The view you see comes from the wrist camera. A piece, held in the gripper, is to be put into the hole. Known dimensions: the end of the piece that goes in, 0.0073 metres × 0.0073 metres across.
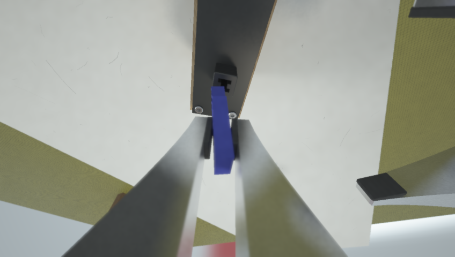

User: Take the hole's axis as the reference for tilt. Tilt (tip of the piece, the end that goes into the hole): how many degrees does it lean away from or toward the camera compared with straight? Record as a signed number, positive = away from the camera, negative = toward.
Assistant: -10°
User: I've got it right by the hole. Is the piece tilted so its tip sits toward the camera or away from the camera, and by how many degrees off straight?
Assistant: Tip toward the camera, 10°
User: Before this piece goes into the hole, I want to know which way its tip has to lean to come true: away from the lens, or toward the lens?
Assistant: Away from the lens
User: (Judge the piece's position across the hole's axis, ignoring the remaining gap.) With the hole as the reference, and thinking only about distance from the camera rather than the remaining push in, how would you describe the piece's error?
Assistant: Further from the camera than the target
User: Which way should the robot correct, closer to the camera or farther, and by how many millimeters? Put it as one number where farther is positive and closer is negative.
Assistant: -2.3 mm
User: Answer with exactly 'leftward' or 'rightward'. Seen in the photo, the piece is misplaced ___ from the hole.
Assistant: leftward
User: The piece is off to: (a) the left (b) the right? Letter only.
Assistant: a
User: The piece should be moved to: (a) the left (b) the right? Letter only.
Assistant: b
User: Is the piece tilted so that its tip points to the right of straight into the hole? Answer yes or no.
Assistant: no
